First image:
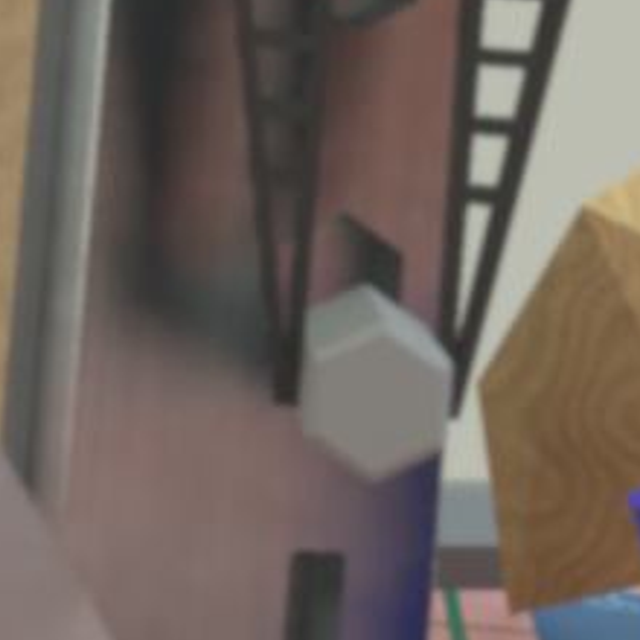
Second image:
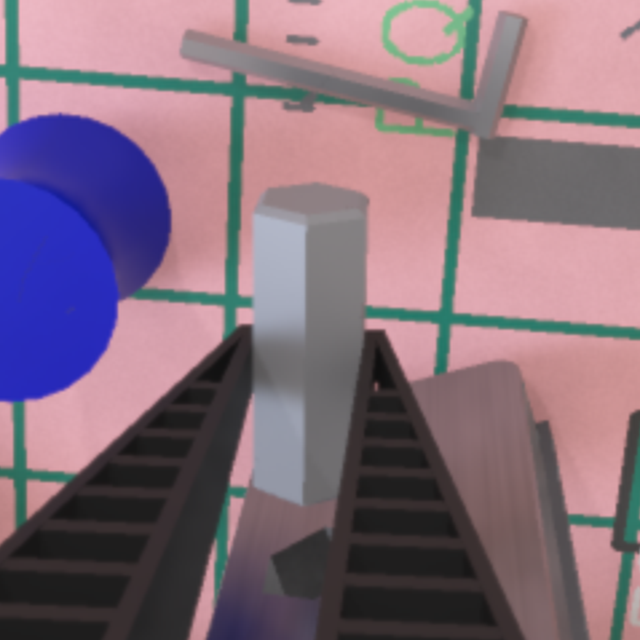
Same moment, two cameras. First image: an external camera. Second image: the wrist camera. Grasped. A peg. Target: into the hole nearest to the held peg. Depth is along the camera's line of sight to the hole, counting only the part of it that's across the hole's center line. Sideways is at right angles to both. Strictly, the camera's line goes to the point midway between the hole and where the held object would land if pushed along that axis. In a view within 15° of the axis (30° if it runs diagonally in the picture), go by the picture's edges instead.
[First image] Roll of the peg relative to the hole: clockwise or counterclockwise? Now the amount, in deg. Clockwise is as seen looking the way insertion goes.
0°
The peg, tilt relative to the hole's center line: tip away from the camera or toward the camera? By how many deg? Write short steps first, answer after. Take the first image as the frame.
Tip at (358, 357)
30 mm back along its center line: (372, 387)
If it were straight, that would be at (452, 394)
The difference has a component of 73.2 px toward the camera
At about 8.09 px/mm, that's 73.2 / 8.09 = 9.0 mm
Its back end leans asin(9.0 / 30) = 17° that way, so its tip points away from the camera
=> away, 17°
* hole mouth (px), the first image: (339, 289)
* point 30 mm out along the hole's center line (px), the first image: (430, 321)
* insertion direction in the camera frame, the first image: [-0.32, 0.06, 0.94]
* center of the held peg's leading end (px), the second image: (308, 479)
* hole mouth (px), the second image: (319, 561)
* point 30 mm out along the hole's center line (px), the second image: (256, 384)
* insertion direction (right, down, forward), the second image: [0.28, 0.92, 0.29]
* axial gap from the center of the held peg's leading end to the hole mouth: 9.9 mm
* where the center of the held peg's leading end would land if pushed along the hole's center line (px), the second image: (328, 534)
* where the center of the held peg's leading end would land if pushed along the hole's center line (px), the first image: (329, 346)
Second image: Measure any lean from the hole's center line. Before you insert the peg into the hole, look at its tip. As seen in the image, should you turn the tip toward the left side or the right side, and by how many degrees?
The right side, 17 degrees
